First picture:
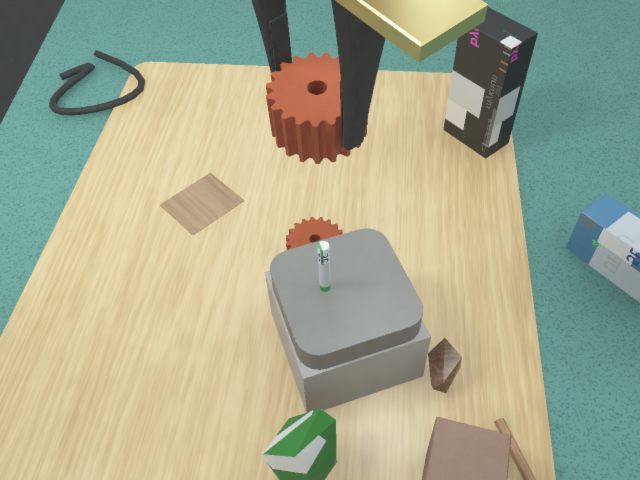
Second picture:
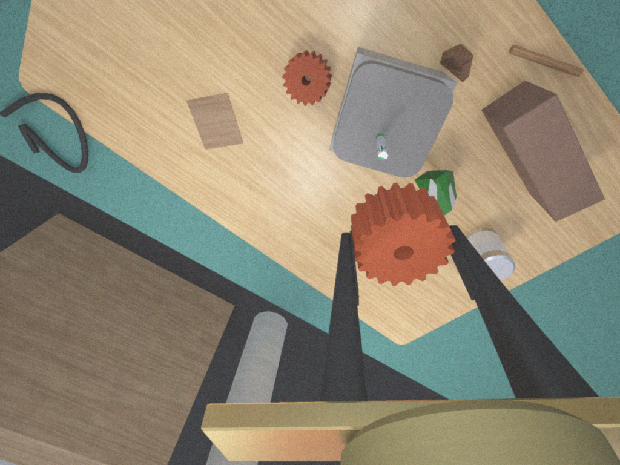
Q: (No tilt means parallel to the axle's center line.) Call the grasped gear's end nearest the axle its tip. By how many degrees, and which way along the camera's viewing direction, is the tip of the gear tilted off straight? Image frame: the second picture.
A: 6° toward the camera

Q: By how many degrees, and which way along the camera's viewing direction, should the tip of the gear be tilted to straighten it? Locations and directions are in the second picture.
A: 6° away from the camera

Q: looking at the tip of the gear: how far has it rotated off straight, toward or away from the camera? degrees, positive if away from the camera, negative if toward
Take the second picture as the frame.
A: -6°

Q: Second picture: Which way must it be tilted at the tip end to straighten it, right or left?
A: right
